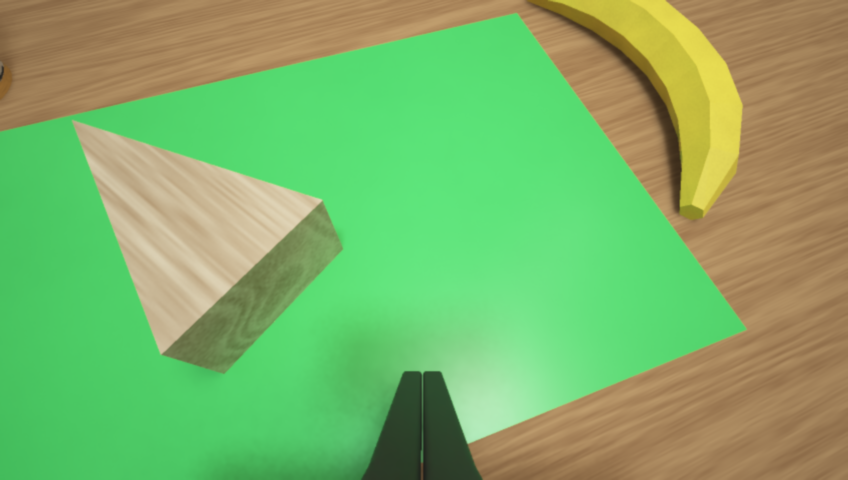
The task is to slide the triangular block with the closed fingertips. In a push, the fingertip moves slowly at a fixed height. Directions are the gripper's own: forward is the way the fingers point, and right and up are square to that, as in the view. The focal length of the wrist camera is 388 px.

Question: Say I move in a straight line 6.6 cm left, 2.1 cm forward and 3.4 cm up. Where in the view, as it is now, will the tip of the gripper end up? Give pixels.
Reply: [243, 276]

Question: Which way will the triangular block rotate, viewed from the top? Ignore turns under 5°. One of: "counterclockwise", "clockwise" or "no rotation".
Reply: no rotation
